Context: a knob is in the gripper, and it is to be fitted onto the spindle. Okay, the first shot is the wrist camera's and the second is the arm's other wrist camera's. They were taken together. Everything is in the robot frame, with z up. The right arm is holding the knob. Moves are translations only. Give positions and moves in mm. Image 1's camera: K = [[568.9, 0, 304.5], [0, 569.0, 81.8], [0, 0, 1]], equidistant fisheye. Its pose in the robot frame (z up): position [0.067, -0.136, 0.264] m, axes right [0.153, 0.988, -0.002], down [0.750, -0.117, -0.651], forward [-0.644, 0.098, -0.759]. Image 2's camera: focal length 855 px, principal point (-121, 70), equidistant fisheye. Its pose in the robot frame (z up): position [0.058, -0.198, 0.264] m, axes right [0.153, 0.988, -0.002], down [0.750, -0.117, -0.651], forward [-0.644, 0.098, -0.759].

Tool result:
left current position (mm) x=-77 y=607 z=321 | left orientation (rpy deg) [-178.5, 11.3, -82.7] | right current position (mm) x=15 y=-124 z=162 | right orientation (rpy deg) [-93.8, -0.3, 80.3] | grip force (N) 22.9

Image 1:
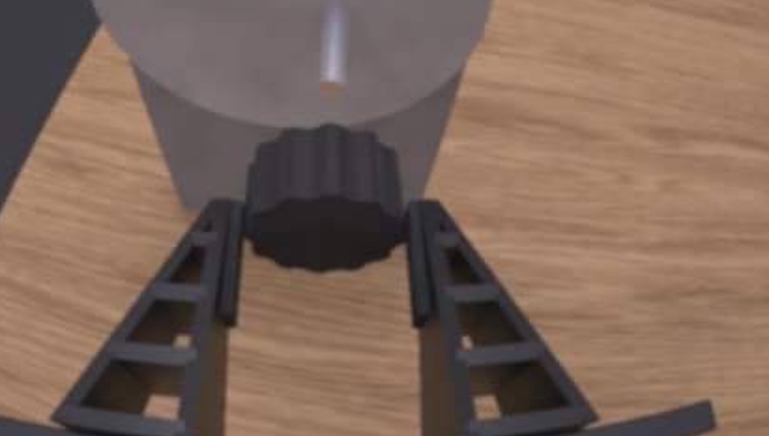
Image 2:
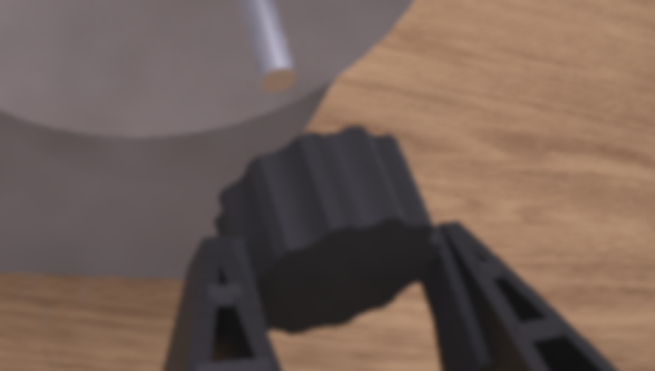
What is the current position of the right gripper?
x=15 y=-124 z=162

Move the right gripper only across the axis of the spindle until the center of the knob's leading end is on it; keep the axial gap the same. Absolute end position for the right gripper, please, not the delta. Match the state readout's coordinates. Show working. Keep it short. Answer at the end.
Now at x=15 y=-124 z=162
Move by x=0 y=0 z=-2
x: 15 + 0 = 15
y: -124 + 0 = -124
z: 162 - 2 = 160
=> x=15 y=-124 z=160
